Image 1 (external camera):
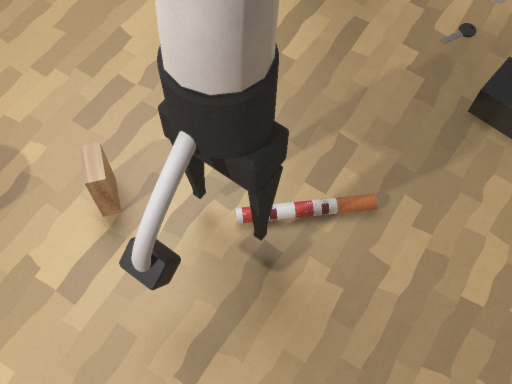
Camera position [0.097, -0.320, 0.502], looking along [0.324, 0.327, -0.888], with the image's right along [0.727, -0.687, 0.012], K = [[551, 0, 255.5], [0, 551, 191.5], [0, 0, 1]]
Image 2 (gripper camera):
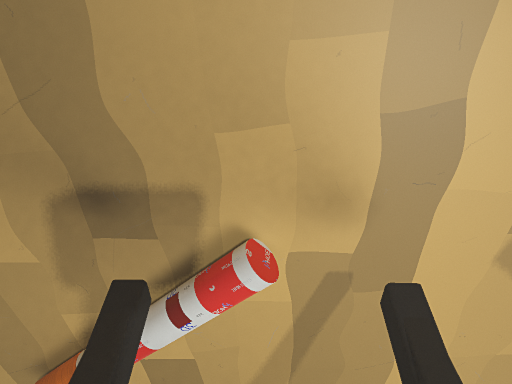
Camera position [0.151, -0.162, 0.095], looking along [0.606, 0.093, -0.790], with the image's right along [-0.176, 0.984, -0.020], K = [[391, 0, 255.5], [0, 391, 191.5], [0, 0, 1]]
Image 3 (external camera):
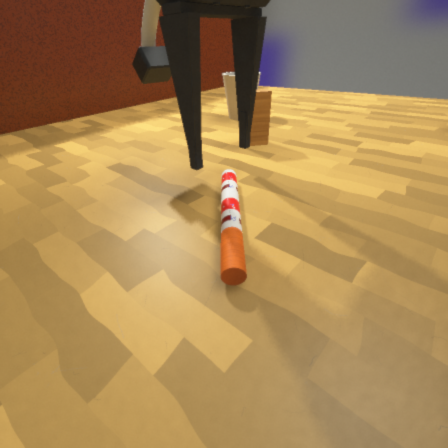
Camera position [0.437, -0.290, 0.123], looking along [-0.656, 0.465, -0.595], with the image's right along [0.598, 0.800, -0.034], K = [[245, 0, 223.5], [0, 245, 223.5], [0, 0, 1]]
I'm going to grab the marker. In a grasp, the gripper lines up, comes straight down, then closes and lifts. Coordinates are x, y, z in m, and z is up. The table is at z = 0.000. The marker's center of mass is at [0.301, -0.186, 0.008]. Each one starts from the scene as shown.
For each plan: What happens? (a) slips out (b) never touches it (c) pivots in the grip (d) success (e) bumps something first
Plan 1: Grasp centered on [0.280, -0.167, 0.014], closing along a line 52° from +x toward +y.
a
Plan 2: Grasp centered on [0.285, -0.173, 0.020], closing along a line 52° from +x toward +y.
b
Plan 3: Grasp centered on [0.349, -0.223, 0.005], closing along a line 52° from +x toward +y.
d
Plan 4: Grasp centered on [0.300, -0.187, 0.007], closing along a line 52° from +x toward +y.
d
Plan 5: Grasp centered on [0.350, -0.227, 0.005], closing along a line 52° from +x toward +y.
d
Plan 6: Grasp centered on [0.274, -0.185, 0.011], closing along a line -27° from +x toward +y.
e
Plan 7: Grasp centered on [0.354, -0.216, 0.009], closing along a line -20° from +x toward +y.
e
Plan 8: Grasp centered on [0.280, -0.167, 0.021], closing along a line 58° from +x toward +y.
b
